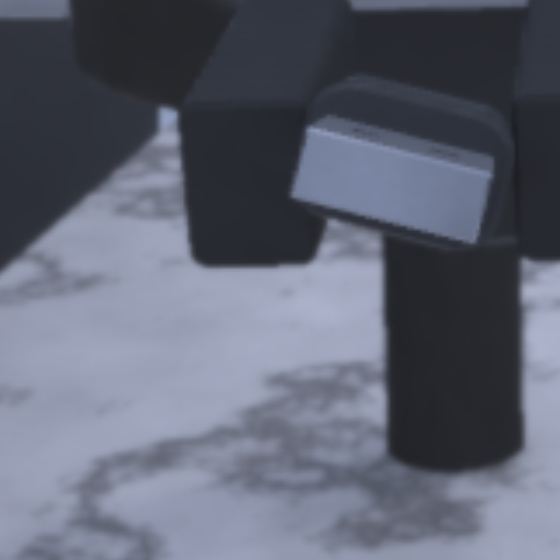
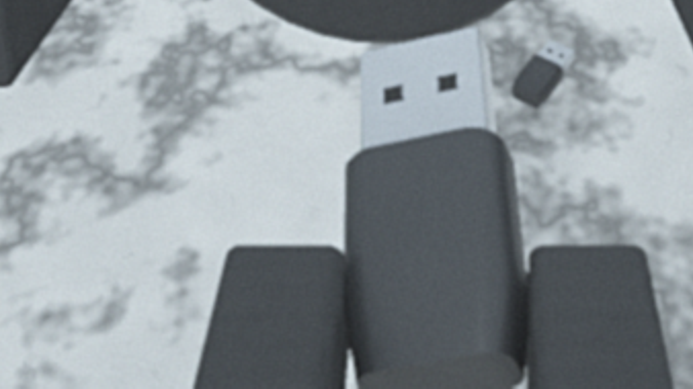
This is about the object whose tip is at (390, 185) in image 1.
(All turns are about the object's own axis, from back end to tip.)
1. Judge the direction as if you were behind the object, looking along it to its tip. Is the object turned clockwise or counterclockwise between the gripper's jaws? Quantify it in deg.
counterclockwise, 16°
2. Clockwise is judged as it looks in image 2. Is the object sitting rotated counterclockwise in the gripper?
yes
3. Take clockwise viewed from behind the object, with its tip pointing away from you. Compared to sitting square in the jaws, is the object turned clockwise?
no
